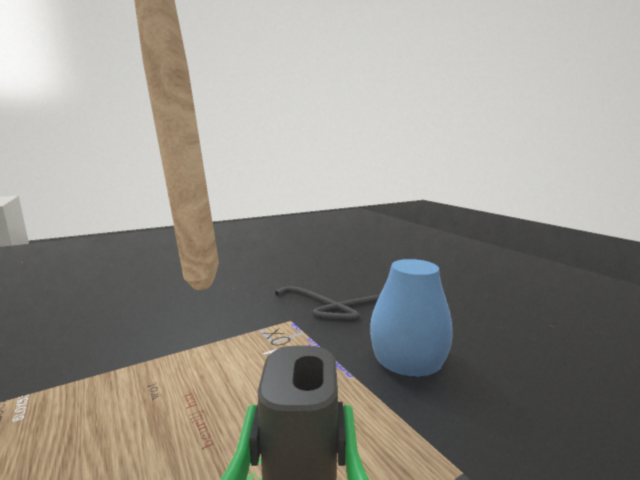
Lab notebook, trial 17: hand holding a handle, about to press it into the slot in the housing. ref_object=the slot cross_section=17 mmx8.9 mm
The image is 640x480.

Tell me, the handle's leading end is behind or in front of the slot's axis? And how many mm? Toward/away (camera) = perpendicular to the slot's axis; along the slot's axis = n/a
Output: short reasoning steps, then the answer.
Leading end at (204, 282), slot at (308, 372)
Gap along the axis ≈ 26.7 mm
Pushed straight in, it lands at (211, 365)
Its miss has a component of 16.7 px away from the viewer
Scale that way ≈ 1.97 px/mm
Offset = 16.7 / 1.97 = 8.5 mm
Final answer: 8.5 mm behind
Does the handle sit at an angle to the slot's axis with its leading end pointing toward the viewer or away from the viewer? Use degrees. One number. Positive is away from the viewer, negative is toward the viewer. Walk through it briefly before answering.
Leading end at (204, 282)
50 mm back along its center line: (171, 93)
If it were straight, that would be at (188, 94)
The difference has a component of 1.1 px toward the viewer
At about 0.87 px/mm, that's 1.1 / 0.87 = 1.3 mm
Its rear end leans asin(1.3 / 50) = 1° that way, so its leading end points away from the viewer
Final answer: 1
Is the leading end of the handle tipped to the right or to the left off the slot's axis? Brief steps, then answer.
Leading end at (204, 282)
50 mm back along its center line: (171, 93)
If it were straight, that would be at (188, 94)
The difference has a component of 15.4 px to the left
At about 4.29 px/mm, that's 15.4 / 4.29 = 3.6 mm
Its rear end leans asin(3.6 / 50) = 4° that way, so its leading end points to the right
Final answer: Right
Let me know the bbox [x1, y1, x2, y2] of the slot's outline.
[292, 355, 323, 390]
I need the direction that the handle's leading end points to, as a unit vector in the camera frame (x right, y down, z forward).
[0.07, 0.95, 0.30]
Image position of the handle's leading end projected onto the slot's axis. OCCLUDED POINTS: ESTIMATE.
(307, 287)
